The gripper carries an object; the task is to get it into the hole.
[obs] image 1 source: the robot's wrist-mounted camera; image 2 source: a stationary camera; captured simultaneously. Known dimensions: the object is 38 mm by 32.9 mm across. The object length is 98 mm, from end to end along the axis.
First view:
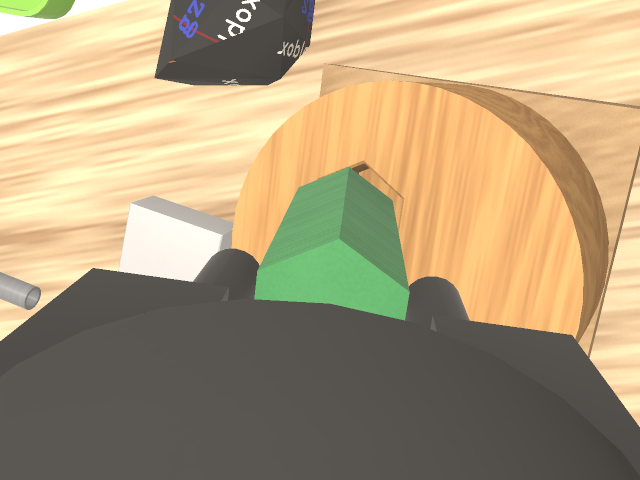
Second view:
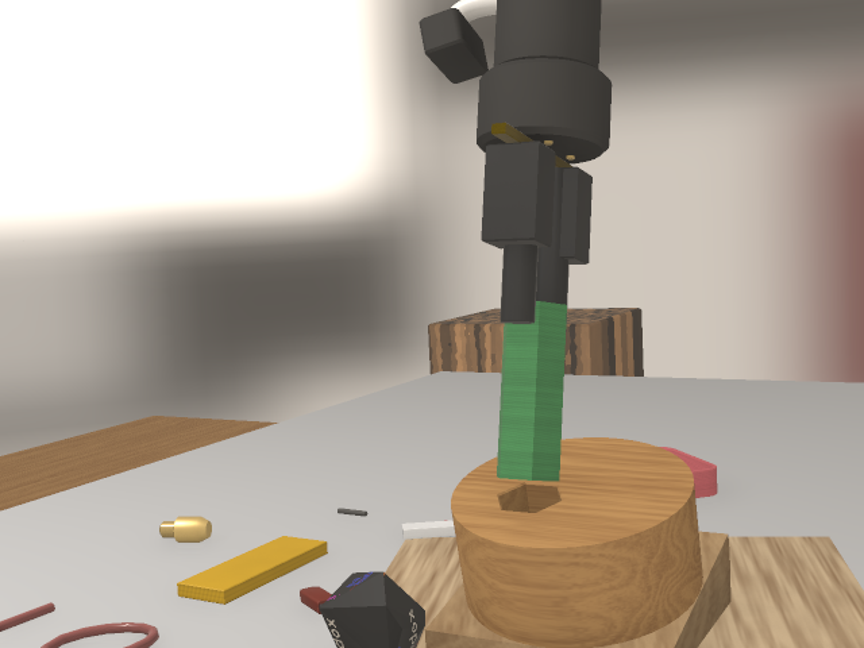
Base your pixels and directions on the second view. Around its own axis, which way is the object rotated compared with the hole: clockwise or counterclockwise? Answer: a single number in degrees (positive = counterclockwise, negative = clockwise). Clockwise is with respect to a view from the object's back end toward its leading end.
0

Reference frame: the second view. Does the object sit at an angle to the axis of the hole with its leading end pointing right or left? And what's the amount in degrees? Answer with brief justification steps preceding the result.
Leading end at (527, 479)
50 mm back along its center line: (531, 389)
If it were straight, that would be at (515, 396)
The difference has a component of 16.9 px right
At about 1.81 px/mm, that's 16.9 / 1.81 = 9.3 mm
Its back end leans asin(9.3 / 50) = 11° that way, so its leading end points left
Final answer: Left, 11°

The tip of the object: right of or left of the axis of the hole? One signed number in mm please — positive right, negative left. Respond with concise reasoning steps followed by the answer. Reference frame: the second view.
Leading end at (527, 479), hole at (529, 497)
Gap along the axis ≈ 11.1 mm
Pushed straight in, it lands at (530, 497)
Its miss has a component of 0.2 px right
Scale that way ≈ 1.79 px/mm
Offset = 0.2 / 1.79 = 0.1 mm
Final answer: 0.1

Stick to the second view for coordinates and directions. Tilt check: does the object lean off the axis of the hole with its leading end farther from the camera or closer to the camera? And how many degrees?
Closer, 23°

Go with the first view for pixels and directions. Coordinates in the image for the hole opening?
(355, 215)

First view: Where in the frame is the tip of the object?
(341, 220)

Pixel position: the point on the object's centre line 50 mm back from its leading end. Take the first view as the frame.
(336, 260)

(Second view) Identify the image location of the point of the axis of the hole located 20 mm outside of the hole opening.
(525, 464)

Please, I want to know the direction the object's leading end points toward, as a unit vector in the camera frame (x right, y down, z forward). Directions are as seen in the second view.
[-0.05, 0.99, -0.10]

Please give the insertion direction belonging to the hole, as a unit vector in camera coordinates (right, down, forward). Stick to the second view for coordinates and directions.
[0.15, 0.95, 0.29]

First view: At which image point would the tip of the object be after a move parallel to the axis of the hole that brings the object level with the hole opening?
(355, 215)
